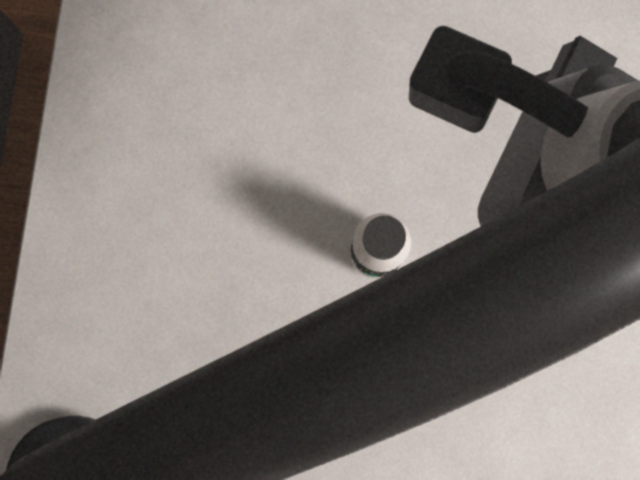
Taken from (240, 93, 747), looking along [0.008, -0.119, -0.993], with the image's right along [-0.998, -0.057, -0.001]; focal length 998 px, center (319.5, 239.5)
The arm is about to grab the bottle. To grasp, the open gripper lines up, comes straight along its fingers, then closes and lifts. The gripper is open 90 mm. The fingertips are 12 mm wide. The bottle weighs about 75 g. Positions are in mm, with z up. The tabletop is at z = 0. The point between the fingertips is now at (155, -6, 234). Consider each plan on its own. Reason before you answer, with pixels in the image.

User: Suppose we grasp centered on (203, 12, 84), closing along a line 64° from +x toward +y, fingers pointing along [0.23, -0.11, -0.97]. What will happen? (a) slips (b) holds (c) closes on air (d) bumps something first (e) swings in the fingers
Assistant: Open fingertips: (350, 299) and (414, 182)
Their height above the table: 84 mm
Way in: clear.
The fingers overlap it by 16 mm from their tips.
Width at the pads: 27 mm
Once gripped, the pads press on it head-on.
Weight: about 75 g
Center of mass: (379, 245)
The pads can hold that.
Answer: b

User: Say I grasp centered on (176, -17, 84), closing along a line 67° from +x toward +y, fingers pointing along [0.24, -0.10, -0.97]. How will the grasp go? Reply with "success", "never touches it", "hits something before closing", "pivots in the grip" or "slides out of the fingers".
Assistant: Open fingertips: (396, 259) and (453, 141)
Their height above the table: 84 mm
Way in: a finger hits the bottle at (393, 256).
Answer: hits something before closing

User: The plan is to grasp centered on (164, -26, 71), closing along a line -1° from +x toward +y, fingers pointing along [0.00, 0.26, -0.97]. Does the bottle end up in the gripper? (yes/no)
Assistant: Open fingertips: (375, 186) and (506, 196)
Their height above the table: 71 mm
Way in: clear.
Between the pads: nothing. They close 17 mm to the side of it.
Answer: no

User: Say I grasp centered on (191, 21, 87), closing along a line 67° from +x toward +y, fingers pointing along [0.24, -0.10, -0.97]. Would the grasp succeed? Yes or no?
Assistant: Open fingertips: (370, 316) and (429, 195)
Their height above the table: 87 mm
Way in: clear.
The fingers overlap it by 11 mm from their tips.
They only catch its edge, so the first finger pushes it aside.
Answer: No
